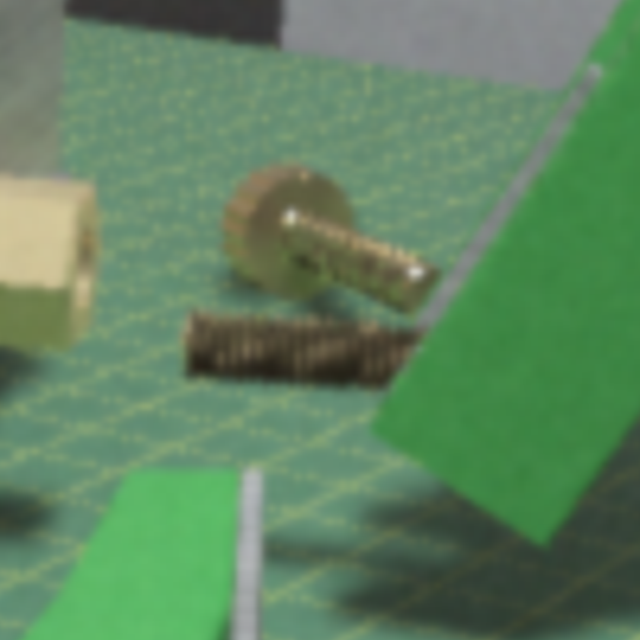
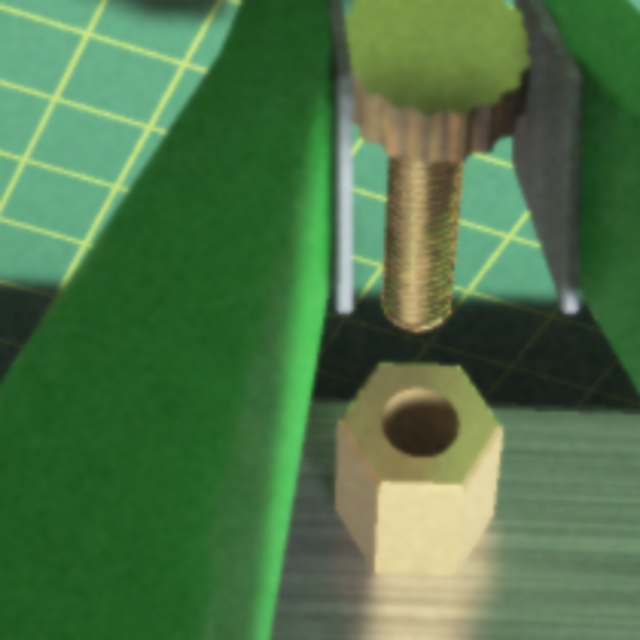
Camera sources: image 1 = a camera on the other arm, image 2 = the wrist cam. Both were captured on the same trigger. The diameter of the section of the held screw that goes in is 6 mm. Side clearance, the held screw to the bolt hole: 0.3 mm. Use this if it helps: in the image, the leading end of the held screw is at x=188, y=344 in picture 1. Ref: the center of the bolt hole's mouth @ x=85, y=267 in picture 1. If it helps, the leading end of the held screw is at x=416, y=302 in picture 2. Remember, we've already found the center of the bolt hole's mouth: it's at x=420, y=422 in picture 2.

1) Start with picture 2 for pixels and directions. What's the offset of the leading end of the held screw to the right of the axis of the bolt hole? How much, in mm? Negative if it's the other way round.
-1.0

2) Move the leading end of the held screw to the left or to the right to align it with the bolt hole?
Right

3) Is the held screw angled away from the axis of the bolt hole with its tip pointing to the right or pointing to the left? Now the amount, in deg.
0.3 degrees left

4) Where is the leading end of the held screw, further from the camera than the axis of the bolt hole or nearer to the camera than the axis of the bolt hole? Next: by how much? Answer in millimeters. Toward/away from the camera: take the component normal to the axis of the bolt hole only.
5.7 mm further

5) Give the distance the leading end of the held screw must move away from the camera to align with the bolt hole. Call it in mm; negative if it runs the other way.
-5.7

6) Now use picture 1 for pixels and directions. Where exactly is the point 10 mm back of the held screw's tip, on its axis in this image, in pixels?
x=314, y=353

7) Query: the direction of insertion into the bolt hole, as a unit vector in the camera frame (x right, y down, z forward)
[-0.99, -0.07, 0.13]

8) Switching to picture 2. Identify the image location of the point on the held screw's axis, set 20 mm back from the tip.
x=427, y=142

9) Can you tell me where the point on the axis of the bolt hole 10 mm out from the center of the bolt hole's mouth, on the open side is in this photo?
x=425, y=349

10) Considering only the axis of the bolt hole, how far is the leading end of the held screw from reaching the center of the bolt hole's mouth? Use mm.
8.3 mm

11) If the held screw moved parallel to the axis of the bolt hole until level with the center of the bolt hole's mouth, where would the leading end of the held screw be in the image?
x=412, y=363

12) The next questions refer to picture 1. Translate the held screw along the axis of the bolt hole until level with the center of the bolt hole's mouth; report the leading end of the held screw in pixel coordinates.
x=84, y=336
